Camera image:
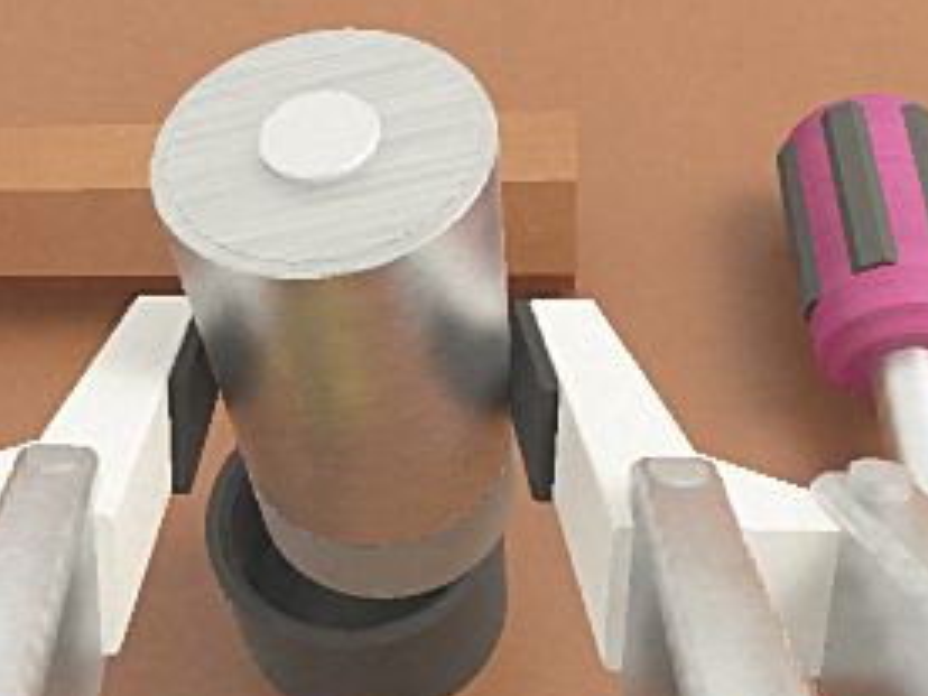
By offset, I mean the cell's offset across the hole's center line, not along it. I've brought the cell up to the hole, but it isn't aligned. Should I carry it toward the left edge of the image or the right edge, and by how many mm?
The left edge, 5 mm
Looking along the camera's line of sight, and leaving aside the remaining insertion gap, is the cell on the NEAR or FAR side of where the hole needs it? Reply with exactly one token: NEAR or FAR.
NEAR
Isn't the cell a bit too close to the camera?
Yes
